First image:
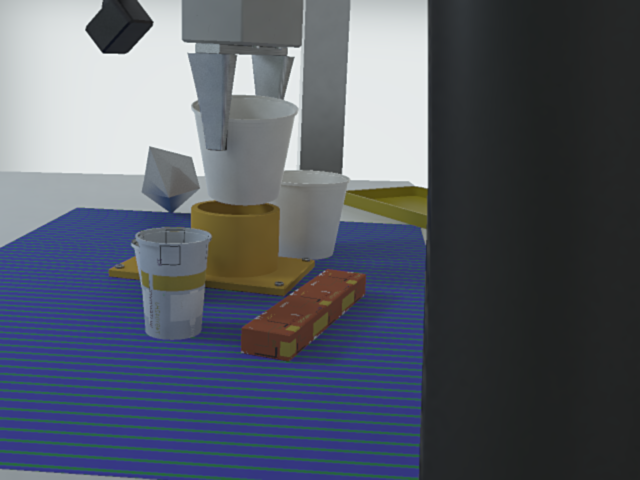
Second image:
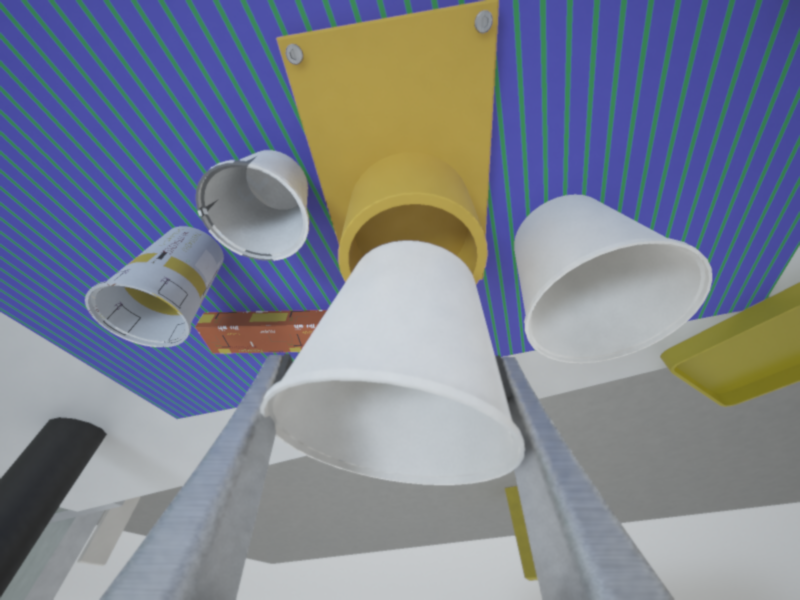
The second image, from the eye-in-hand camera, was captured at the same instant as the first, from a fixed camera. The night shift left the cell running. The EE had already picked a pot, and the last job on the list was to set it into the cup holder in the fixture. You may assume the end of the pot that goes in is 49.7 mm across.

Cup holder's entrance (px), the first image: (235, 207)
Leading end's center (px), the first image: (243, 192)
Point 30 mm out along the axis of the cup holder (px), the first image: (236, 164)
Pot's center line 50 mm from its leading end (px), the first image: (244, 122)
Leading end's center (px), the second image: (413, 291)
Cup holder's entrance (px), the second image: (412, 264)
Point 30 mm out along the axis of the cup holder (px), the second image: (415, 314)
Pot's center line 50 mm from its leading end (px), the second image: (394, 406)
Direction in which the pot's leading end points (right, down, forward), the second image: [0.14, -0.72, 0.68]
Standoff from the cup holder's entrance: 0.011 m
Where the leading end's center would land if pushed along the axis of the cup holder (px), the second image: (412, 274)
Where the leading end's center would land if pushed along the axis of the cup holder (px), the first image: (243, 208)
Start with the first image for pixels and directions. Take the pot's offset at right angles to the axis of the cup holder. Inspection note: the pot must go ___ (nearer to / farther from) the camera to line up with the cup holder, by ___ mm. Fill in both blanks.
Farther from, 3 mm
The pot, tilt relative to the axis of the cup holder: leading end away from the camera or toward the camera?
Away
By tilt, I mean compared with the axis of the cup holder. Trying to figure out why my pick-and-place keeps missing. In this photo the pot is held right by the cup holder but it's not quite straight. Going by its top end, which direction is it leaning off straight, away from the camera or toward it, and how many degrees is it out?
Toward the camera, 9.5°
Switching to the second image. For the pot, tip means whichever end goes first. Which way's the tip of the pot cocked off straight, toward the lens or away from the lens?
Toward
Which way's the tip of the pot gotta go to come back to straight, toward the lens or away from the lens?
Away
